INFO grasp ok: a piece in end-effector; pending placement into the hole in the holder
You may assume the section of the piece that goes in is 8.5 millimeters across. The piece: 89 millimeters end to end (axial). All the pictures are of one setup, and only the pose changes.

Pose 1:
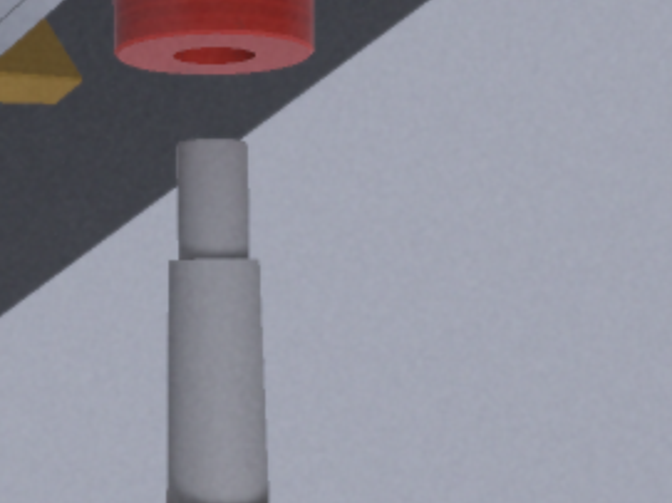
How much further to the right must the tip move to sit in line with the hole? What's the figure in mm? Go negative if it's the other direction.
0.4
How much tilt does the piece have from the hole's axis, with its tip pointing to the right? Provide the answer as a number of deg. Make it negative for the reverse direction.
0
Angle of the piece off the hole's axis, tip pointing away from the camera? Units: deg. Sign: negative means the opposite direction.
0
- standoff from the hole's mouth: 10.1 mm

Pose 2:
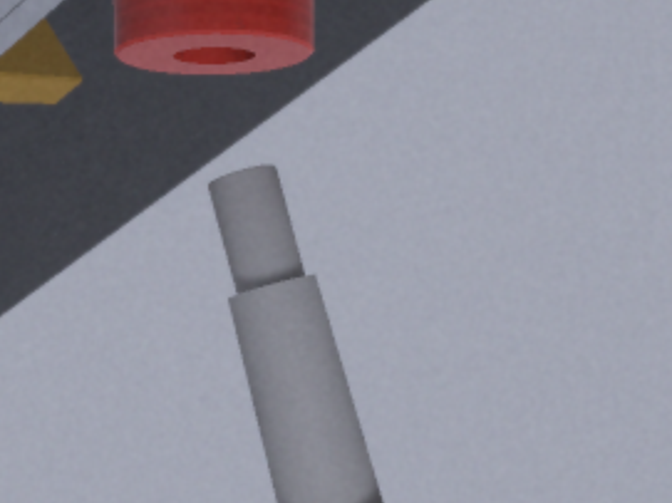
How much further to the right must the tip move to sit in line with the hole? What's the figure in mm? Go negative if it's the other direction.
-3.1
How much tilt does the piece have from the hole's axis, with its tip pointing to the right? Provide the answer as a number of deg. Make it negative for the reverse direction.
-14
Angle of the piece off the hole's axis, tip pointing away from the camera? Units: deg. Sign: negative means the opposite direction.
4
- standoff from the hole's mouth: 13.8 mm

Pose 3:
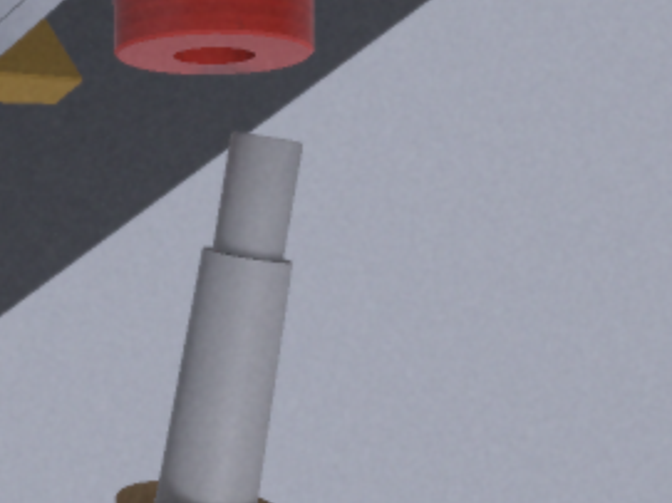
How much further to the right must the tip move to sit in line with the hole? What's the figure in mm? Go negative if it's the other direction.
-6.1
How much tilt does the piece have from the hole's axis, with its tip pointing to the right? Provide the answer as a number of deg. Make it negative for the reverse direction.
10
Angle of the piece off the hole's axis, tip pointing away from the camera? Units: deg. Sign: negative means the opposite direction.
-6
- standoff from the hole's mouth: 9.8 mm

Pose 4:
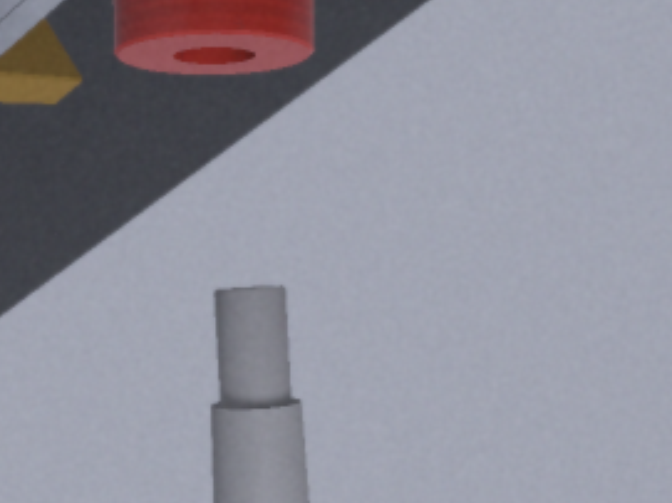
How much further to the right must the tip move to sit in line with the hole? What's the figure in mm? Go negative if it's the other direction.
-3.8
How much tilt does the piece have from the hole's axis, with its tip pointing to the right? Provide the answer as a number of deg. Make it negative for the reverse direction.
-3
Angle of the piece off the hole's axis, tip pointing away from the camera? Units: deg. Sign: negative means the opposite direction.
-1
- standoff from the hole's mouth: 27.2 mm

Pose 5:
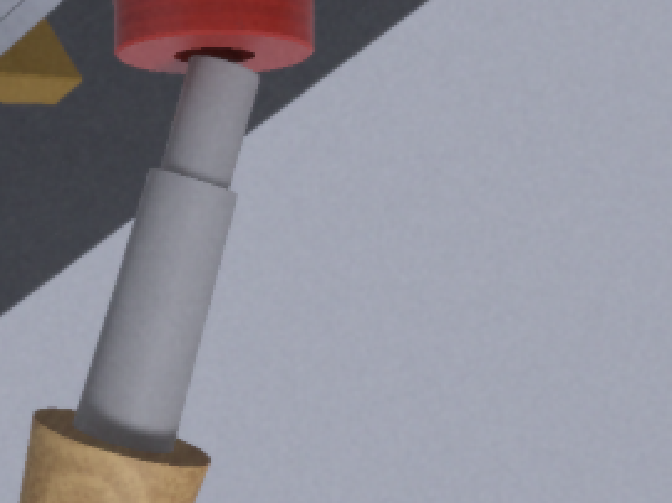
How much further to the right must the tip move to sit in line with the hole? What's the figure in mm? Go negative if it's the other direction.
-1.4
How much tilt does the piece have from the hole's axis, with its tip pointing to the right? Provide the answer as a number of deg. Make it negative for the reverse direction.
17
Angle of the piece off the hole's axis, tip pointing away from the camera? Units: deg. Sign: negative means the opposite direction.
-2
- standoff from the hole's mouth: 1.3 mm
